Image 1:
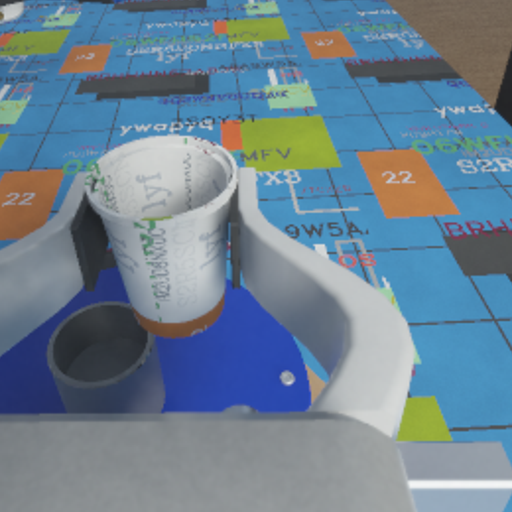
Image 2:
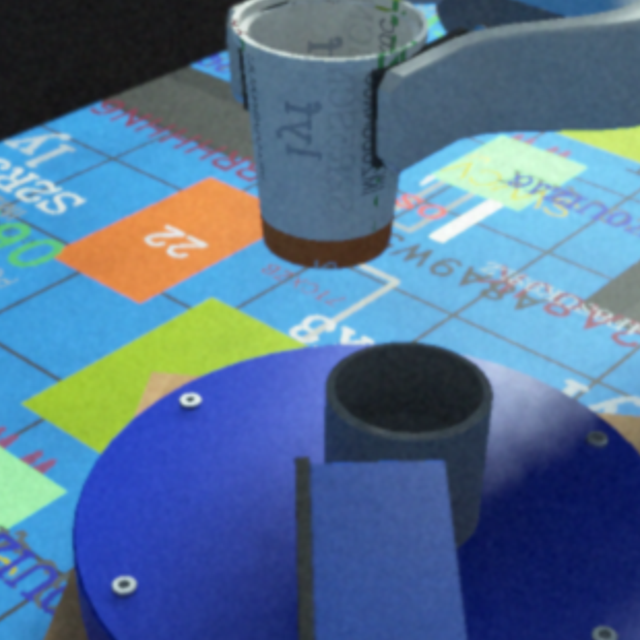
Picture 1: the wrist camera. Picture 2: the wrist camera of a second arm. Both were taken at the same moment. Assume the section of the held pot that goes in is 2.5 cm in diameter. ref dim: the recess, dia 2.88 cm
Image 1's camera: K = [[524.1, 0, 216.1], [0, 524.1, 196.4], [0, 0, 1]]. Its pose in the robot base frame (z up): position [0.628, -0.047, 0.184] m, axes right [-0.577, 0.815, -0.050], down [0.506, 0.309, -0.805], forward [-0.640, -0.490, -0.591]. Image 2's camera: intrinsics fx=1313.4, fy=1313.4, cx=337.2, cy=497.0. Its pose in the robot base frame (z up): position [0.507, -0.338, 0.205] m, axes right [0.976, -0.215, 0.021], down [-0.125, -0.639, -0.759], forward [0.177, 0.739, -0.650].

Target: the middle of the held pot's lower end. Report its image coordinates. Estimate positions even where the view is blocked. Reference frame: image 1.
(178, 301)
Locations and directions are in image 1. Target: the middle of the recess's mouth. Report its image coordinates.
(100, 340)
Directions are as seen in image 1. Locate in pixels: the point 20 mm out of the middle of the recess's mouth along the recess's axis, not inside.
(88, 295)
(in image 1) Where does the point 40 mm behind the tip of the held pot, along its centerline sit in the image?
(162, 180)
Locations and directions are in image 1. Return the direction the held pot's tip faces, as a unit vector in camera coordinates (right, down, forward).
[0.05, 0.80, 0.59]
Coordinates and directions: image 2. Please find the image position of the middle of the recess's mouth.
(409, 387)
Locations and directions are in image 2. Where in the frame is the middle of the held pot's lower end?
(326, 236)
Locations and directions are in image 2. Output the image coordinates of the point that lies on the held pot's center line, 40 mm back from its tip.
(330, 33)
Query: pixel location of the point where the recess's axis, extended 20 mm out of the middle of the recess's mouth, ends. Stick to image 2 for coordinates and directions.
(415, 298)
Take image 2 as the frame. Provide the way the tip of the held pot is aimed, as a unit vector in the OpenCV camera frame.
[-0.02, 0.76, 0.65]
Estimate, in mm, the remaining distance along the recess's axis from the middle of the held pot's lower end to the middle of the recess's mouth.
21 mm
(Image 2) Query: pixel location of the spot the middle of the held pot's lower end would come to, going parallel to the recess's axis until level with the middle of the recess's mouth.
(325, 326)
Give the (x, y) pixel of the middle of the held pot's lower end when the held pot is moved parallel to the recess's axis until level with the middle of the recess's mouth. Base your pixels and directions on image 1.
(185, 349)
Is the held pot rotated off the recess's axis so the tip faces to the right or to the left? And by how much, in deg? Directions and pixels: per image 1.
0°
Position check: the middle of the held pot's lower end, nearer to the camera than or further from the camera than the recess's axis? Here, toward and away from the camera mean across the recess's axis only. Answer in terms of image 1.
nearer
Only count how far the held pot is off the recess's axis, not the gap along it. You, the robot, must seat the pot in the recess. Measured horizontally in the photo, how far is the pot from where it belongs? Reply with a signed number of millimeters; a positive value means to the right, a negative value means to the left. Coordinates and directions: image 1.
+24 mm
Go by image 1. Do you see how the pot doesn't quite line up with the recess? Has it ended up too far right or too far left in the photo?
It's ended up too far right.
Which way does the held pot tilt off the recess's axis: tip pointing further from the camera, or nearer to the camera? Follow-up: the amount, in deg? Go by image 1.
0°
